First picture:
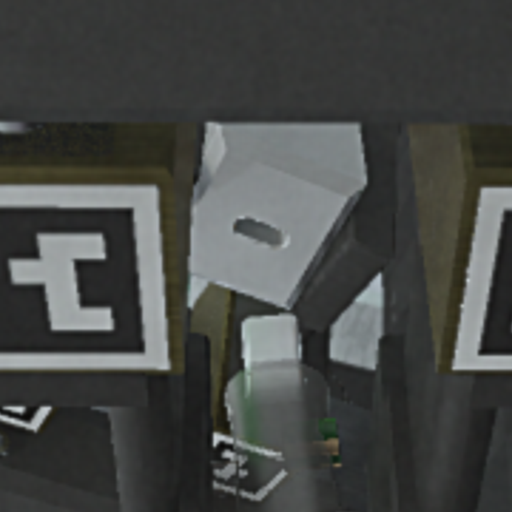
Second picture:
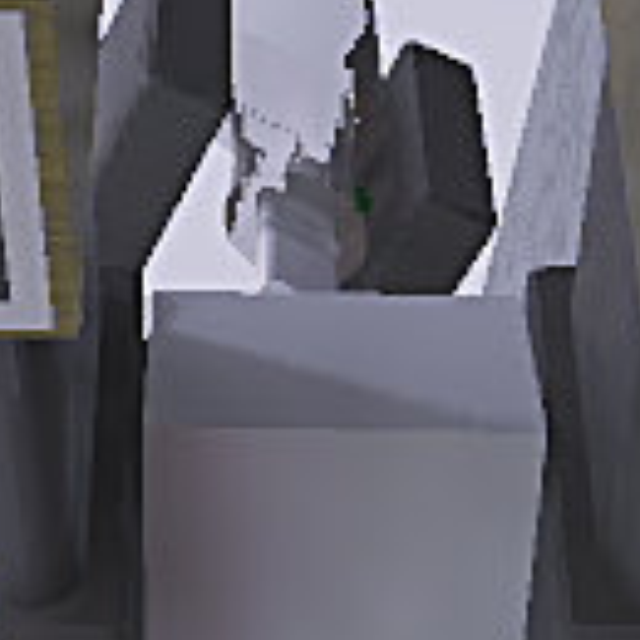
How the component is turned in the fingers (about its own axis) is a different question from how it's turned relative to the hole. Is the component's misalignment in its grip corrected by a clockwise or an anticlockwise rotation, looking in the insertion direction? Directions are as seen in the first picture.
Clockwise

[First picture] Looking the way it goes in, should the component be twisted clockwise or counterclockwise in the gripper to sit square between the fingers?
It should be twisted clockwise in the gripper.

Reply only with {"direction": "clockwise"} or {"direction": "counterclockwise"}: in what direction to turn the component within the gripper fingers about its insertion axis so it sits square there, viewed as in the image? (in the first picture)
{"direction": "clockwise"}

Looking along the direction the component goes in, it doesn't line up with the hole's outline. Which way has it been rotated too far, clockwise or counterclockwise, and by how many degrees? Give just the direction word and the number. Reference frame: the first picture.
counterclockwise 29

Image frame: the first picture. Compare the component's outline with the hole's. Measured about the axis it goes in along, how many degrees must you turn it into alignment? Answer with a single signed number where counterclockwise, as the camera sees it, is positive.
-29 degrees

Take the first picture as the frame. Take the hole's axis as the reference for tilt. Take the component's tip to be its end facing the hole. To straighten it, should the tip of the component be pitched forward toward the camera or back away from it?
The tip should be pitched forward toward the camera.

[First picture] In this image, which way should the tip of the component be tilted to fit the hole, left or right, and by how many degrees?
Right, 2 degrees

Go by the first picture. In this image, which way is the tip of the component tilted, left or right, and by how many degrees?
Left, 2 degrees

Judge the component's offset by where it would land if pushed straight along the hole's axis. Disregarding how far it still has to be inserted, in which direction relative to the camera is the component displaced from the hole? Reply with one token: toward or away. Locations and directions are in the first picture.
toward

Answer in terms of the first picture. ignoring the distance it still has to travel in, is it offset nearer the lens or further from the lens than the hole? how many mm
nearer the lens, 5.0 mm

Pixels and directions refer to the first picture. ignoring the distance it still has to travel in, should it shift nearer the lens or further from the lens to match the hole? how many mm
further from the lens, 5.0 mm
